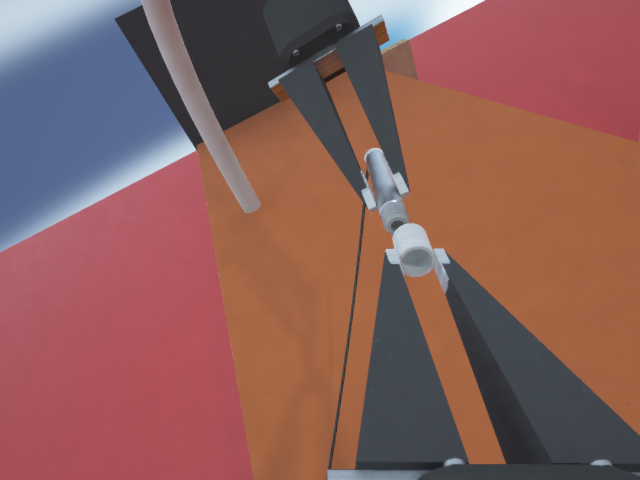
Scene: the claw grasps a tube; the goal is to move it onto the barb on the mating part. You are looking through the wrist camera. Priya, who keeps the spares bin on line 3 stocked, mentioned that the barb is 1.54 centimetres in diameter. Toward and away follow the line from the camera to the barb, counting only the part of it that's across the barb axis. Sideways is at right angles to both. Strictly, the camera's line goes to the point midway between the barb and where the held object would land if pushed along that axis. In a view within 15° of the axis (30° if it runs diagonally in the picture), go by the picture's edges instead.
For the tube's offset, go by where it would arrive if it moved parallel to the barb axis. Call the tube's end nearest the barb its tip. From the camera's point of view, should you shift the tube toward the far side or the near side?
The near side
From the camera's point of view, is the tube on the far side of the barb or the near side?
The far side
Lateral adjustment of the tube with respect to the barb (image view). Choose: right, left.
Left
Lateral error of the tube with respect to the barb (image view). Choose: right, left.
Right
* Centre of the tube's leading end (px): (409, 237)
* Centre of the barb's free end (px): (397, 226)
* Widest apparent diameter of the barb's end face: 21 px
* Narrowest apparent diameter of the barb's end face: 18 px
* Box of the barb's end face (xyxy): [387, 217, 407, 235]
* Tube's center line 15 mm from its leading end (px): (413, 251)
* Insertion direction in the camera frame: [0.02, -0.51, 0.86]
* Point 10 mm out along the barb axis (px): (400, 234)
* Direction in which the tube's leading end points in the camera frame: [0.05, -0.51, 0.86]
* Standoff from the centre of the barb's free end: 5.4 mm
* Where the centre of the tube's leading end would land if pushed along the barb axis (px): (407, 233)
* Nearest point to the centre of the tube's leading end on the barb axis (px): (398, 230)
